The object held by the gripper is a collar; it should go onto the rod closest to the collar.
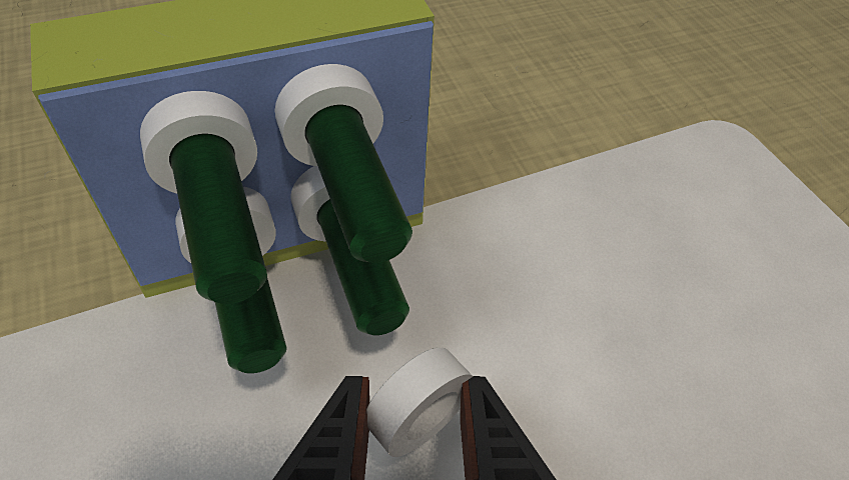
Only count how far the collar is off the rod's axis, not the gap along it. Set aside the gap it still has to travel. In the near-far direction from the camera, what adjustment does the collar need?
Move it farther from the camera.
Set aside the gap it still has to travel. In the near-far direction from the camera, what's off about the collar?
It's too near the camera.
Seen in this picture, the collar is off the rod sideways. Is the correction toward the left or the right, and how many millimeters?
Toward the right, 1 mm
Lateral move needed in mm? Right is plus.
1 mm
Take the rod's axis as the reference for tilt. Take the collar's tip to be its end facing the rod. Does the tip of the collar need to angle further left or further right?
Further right
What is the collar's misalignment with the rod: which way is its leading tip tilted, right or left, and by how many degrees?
Left, 19 degrees
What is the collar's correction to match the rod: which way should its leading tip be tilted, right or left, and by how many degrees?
Right, 19 degrees
